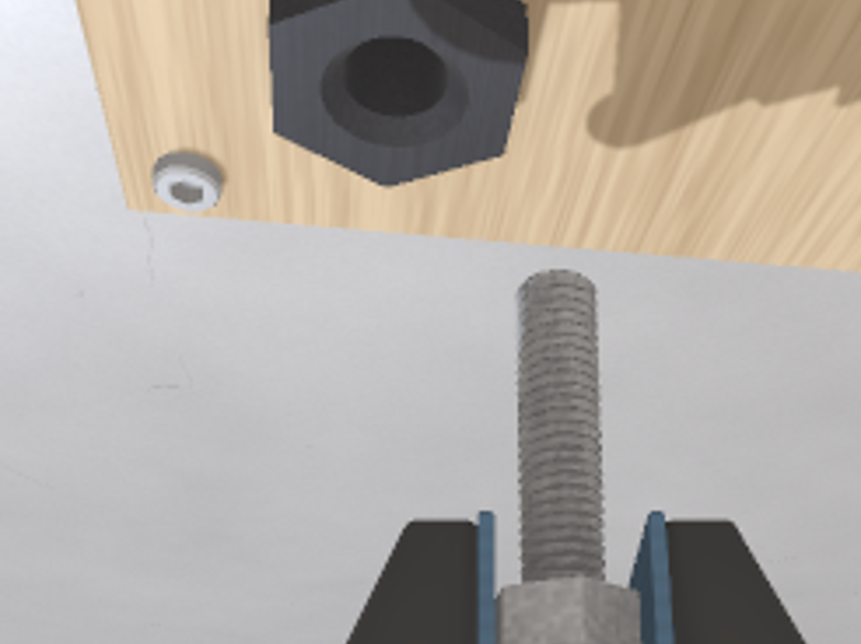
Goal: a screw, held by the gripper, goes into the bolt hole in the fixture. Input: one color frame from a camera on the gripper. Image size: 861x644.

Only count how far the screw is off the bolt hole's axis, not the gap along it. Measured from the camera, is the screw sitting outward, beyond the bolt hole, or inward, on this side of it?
Outward

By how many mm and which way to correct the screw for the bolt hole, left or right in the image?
11.2 mm left

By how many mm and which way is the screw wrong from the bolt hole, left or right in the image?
11.2 mm right

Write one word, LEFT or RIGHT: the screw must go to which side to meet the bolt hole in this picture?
LEFT
